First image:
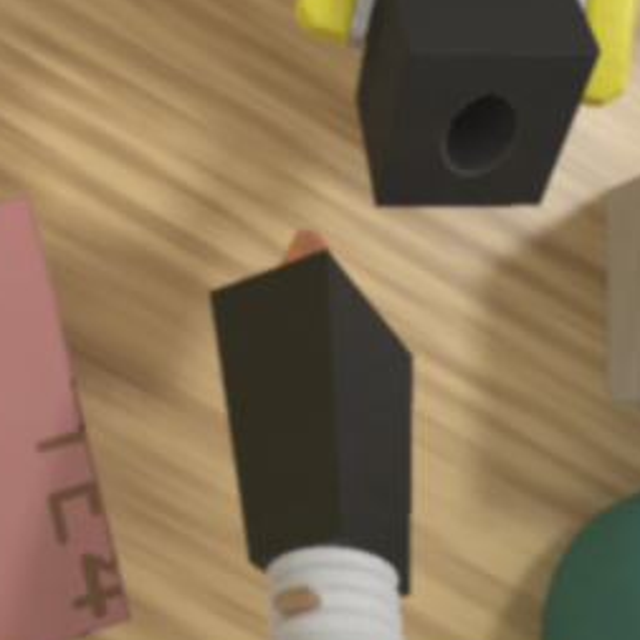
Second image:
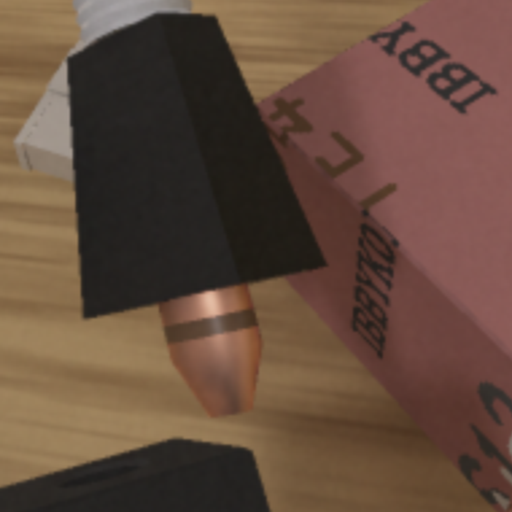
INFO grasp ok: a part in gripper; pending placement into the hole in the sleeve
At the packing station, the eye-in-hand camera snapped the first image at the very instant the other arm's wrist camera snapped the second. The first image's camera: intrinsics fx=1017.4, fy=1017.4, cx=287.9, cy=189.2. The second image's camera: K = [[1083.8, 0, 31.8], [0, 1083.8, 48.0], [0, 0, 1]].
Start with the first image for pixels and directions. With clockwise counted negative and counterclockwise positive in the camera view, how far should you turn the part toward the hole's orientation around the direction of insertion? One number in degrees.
-32.7°
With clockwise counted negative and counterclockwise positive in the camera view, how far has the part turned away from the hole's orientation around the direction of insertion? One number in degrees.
+32.7°
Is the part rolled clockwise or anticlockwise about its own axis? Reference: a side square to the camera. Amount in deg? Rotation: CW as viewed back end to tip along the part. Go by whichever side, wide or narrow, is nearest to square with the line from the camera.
24.9° anticlockwise
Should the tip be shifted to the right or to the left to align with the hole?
Right
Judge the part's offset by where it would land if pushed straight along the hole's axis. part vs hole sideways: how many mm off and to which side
25.2 mm, left
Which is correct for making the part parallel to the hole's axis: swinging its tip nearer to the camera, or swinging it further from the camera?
Nearer
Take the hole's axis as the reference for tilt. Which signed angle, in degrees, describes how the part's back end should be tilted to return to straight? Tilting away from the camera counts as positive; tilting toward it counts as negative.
+1.9°
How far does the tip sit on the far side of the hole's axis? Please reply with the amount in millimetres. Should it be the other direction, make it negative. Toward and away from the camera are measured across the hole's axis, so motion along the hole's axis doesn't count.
14.1
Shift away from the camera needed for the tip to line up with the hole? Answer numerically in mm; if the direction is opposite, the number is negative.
-14.1
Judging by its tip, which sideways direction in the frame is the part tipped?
Right
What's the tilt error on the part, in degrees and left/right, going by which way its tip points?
2.2° right
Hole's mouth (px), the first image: x=481, y=136
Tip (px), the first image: x=310, y=241
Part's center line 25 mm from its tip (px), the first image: x=320, y=395
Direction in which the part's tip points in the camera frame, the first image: [-0.04, -0.73, 0.69]
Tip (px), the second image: x=230, y=413
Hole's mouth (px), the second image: x=98, y=472
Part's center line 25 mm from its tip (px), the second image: x=181, y=209
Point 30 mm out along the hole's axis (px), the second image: x=24, y=181
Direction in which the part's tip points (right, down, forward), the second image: [0.20, 0.94, -0.26]
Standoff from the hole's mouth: 0.3 mm
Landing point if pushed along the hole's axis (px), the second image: x=231, y=415
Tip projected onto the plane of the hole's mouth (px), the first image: x=310, y=240
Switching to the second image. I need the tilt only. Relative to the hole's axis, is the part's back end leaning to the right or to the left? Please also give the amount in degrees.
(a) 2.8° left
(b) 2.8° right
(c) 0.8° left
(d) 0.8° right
b
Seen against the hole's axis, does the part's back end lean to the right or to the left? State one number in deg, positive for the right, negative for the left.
2.8
